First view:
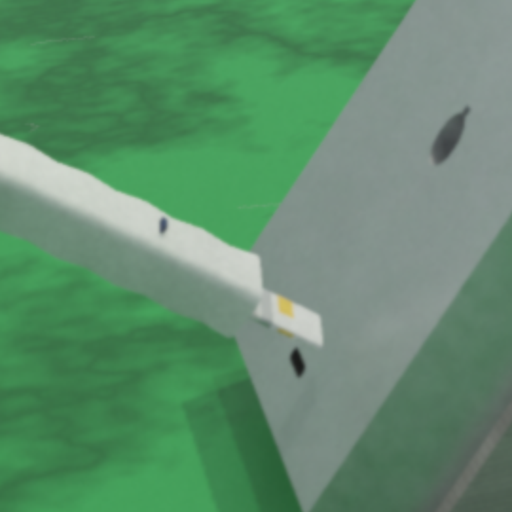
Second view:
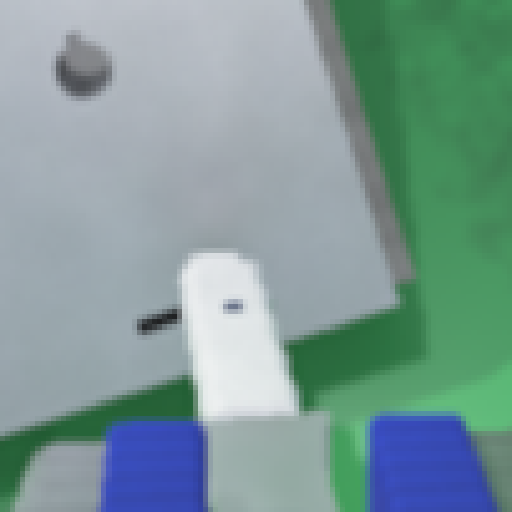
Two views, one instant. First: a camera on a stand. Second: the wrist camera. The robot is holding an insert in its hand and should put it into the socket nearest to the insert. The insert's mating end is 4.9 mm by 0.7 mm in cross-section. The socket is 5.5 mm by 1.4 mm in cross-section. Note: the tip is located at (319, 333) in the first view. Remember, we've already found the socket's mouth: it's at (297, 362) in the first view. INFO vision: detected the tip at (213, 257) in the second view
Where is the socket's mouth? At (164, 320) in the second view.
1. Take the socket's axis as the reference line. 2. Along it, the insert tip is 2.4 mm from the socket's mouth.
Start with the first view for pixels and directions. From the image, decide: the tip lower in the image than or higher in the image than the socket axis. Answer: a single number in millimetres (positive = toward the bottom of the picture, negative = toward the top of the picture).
-3.4
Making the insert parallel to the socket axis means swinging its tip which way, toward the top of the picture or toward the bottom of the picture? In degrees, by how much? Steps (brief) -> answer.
Tip at (319, 333)
30 mm back along its center line: (32, 197)
If it were straight, that would be at (34, 182)
The difference has a component of 13.5 px toward the bottom of the picture
At about 11.5 px/mm, that's 13.5 / 11.5 = 1.2 mm
Its tail end leans asin(1.2 / 30) = 2° that way, so its tip points toward the top of the picture
Final answer: down, 2 deg
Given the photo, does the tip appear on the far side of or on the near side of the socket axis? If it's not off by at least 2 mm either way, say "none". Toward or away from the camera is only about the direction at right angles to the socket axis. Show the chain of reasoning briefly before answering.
The first view: tip at (319, 333), socket at (297, 362)
The second view: tip at (213, 257), socket at (164, 320)
Let g be the gap along the axis, d the offset away from the first view's camera, and s the offset downward in the first view
s ≈ -3.4 mm
In the first view it looks -0.5 mm out along the axis: 0.94 g + 0.35 d = -0.5
In the second view it looks 4.6 mm across the axis (right is positive): -0.83 d + 0.56 s = 4.6
Solving: g = 2.4 mm, d = -7.8 mm
Final answer: near side
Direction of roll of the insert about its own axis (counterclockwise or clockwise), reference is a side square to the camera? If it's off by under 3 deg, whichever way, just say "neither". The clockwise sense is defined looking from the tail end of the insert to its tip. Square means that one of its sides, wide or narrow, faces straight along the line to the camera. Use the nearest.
clockwise
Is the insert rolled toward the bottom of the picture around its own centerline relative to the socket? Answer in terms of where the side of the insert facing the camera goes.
yes
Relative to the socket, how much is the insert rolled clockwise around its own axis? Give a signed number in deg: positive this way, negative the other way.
17
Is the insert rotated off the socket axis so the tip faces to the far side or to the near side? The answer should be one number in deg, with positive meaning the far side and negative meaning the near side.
3
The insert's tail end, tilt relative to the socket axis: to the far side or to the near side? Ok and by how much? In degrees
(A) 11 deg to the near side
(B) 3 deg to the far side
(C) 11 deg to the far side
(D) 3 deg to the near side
D
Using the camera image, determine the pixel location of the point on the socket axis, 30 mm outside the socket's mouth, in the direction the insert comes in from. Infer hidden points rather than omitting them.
(20, 218)
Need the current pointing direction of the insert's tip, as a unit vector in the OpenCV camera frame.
[0.76, 0.41, 0.50]
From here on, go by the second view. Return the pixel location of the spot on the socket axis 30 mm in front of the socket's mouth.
(161, 482)
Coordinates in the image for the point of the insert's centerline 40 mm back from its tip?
(264, 476)
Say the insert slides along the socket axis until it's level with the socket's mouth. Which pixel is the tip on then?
(212, 247)
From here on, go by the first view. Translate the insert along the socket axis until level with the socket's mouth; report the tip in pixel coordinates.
(341, 344)
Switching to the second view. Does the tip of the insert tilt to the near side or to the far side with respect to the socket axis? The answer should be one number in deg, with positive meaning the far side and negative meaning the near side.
0
